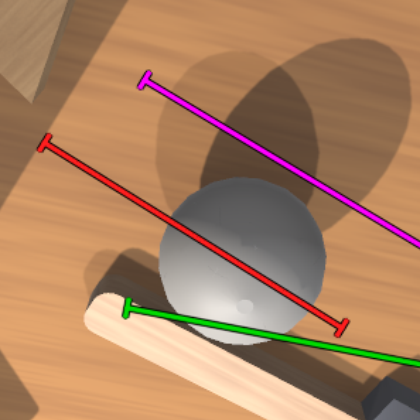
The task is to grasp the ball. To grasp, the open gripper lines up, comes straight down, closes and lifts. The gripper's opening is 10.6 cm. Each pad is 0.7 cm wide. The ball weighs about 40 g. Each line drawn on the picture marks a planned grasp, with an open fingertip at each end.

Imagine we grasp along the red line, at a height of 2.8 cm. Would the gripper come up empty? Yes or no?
No
